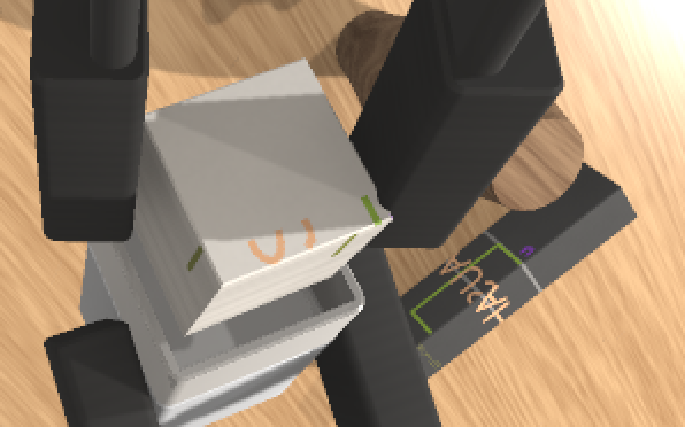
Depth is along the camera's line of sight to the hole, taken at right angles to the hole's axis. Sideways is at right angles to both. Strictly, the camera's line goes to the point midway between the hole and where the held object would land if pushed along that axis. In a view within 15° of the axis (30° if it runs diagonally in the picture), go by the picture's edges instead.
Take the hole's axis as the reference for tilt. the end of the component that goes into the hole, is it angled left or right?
left
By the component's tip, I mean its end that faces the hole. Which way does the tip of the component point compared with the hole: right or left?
Left
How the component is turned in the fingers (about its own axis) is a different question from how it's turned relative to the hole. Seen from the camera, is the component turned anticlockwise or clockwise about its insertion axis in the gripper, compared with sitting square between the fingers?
Anticlockwise
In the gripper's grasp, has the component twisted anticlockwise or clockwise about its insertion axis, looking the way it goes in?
Anticlockwise
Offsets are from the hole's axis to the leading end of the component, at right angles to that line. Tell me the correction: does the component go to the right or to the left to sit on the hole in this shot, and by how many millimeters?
To the right, 1.3 millimeters
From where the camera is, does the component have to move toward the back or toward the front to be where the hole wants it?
front
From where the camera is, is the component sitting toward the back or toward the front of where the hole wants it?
back
